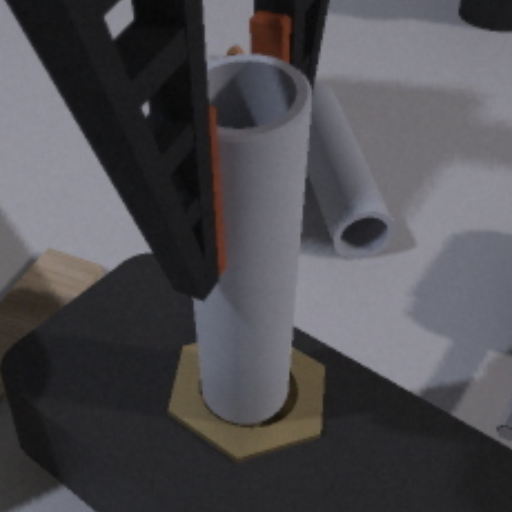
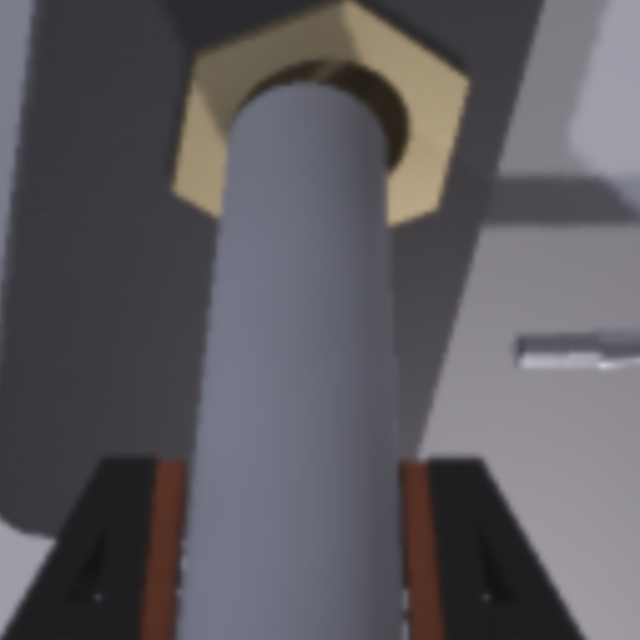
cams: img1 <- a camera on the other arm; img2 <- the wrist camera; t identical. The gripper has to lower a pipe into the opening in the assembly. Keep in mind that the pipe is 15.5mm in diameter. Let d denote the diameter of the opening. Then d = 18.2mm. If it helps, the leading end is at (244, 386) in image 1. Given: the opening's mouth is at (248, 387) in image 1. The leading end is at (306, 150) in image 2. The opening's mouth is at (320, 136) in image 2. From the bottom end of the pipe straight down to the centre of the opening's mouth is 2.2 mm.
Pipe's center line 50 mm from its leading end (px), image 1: (242, 181)
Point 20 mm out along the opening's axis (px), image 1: (257, 311)
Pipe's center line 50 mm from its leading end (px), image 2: (293, 564)
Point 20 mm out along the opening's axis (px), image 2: (351, 268)
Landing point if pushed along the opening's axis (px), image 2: (303, 137)
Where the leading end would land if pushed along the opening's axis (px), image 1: (243, 393)
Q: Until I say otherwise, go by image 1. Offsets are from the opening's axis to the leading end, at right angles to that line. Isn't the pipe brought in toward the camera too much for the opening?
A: Yes
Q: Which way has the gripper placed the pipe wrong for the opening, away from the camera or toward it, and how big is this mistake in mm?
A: Toward the camera, 1.5 mm.
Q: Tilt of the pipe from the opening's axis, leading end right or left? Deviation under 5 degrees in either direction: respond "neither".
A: neither
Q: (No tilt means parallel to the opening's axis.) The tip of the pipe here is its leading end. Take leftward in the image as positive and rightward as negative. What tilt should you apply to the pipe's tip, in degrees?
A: 4°
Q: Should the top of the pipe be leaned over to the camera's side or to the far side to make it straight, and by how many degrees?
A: To the far side, 8 degrees.
